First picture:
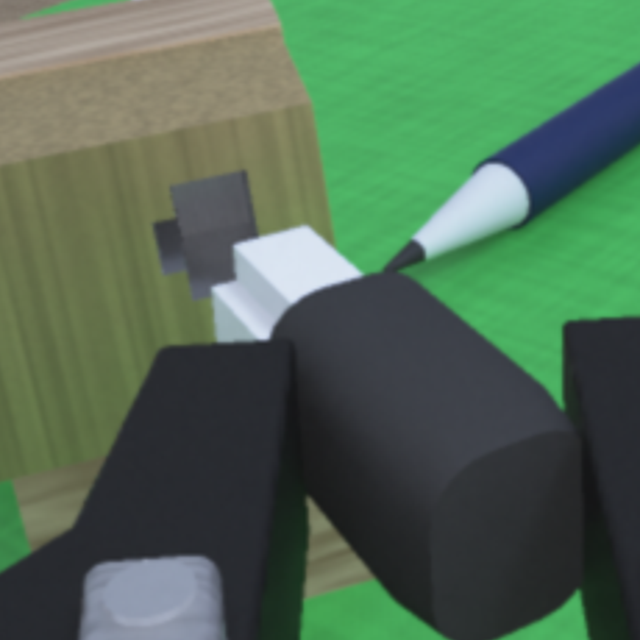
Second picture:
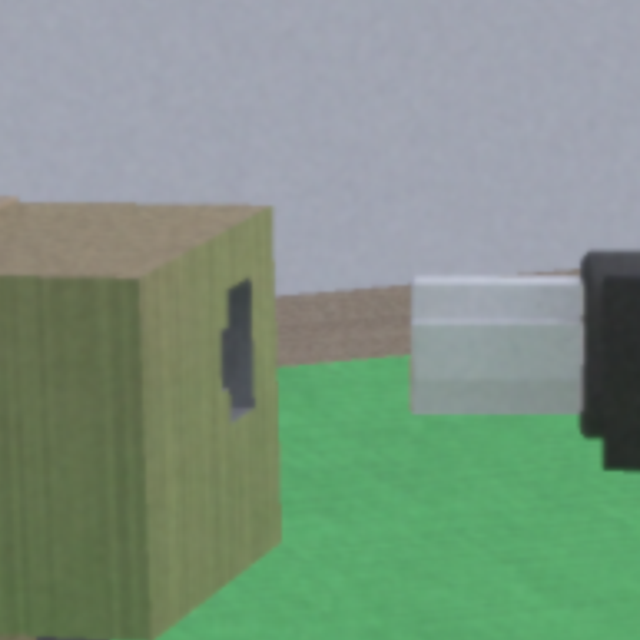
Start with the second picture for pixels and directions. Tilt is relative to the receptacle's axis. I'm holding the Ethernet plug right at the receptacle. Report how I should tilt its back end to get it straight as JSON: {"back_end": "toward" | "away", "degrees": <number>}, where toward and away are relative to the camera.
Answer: {"back_end": "toward", "degrees": 15}
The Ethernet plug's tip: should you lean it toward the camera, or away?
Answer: away
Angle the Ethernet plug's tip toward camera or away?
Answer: away
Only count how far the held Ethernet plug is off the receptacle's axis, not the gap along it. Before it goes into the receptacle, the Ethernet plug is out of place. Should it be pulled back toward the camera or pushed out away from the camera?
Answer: Pulled back
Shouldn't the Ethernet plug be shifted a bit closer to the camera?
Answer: Yes
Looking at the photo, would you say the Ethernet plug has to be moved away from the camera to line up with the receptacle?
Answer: No
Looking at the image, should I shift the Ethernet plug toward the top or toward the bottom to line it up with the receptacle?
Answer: Shift it toward the bottom of the image.
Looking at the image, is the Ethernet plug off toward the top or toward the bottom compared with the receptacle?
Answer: It's off toward the top of the image.
